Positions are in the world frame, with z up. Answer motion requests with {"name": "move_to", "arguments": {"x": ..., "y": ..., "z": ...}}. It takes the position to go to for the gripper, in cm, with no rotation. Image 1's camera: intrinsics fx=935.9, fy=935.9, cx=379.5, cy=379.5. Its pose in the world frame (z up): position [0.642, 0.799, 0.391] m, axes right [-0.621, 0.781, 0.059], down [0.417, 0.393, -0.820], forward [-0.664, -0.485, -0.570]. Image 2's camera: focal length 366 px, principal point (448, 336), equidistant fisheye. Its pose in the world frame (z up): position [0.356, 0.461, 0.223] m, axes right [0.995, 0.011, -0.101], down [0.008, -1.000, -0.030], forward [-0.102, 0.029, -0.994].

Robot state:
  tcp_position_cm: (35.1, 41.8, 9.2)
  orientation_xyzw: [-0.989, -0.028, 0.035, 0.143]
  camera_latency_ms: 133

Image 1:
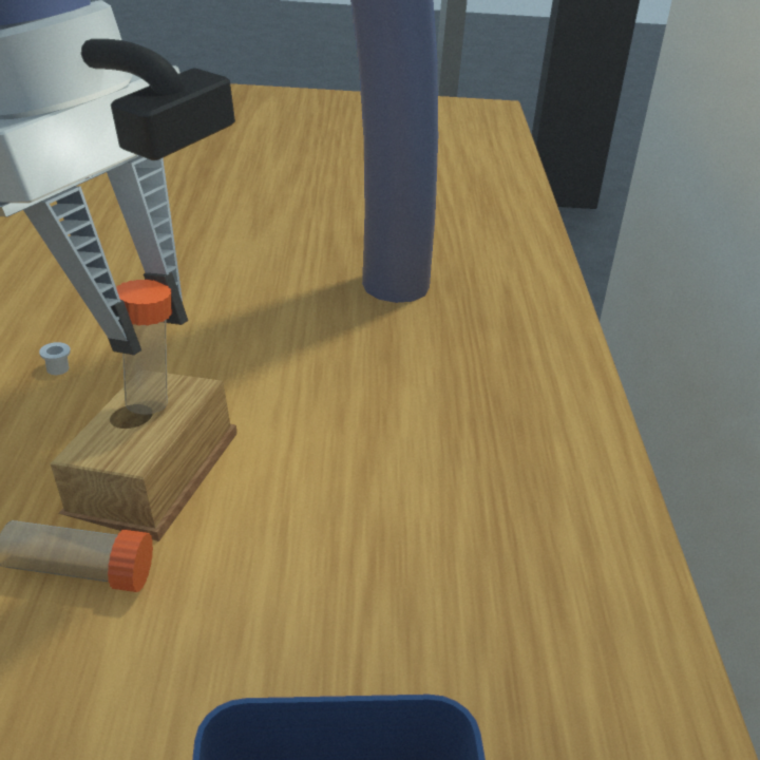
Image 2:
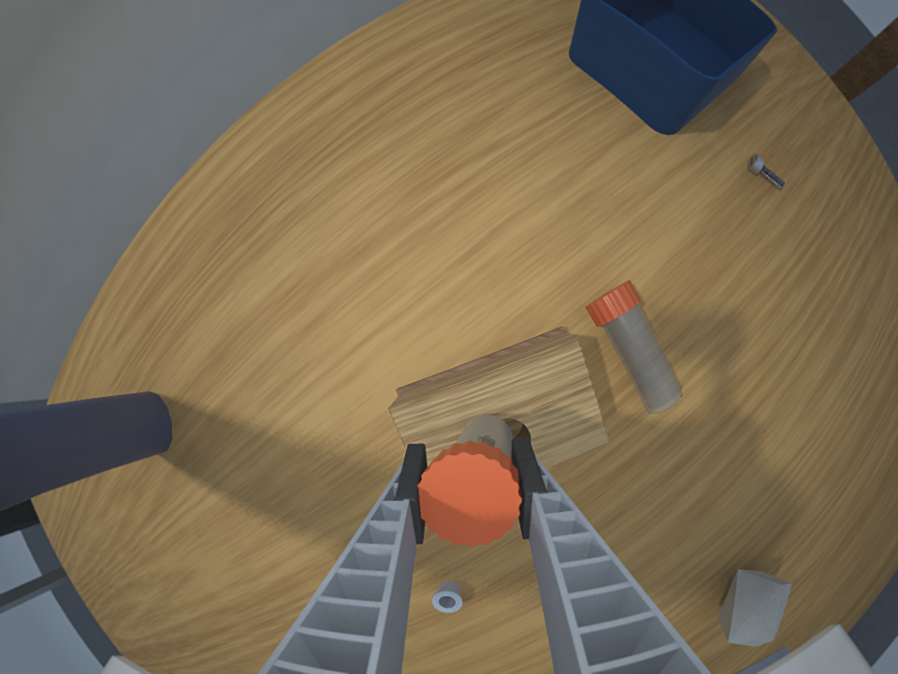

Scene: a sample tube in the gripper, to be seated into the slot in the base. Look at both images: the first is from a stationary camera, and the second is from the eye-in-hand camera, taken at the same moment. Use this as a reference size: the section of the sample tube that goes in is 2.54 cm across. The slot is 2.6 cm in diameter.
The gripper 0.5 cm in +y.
{"name": "move_to", "arguments": {"x": 35.1, "y": 42.3, "z": 9.2}}
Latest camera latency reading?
133 ms
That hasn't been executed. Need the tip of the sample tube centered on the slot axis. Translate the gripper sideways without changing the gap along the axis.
{"name": "move_to", "arguments": {"x": 36.1, "y": 41.5, "z": 9.1}}
